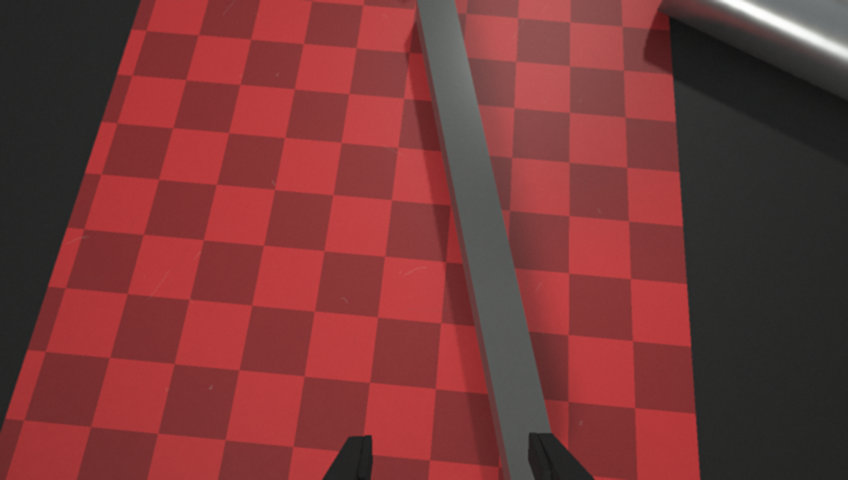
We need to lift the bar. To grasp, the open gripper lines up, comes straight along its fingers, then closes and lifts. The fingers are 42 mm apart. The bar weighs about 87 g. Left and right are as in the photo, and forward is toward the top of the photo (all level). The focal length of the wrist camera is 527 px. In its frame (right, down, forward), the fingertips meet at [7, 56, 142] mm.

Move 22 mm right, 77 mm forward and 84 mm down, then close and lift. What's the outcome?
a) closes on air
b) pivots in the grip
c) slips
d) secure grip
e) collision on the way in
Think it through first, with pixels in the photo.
Open fingertips: [438, 260] and [528, 259]
Their height above the table: 9 mm
Way in: clear.
The fingers overlap it by 15 mm from their tips.
Width at the pads: 21 mm
Once gripped, the pads press on it about 10° from head-on.
Weight: about 87 g
Center of mass: [475, 207]
The pads can hold that.
Answer: d

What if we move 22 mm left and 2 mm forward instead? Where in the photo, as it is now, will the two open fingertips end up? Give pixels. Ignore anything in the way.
[290, 441] and [445, 438]

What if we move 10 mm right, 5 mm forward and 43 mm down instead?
[412, 426] and [531, 424]

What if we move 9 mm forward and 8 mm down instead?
[375, 414] and [520, 411]

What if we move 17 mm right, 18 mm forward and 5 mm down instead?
[435, 380] and [579, 378]

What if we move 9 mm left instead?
[339, 448] and [495, 445]

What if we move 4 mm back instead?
[372, 464] and [528, 461]
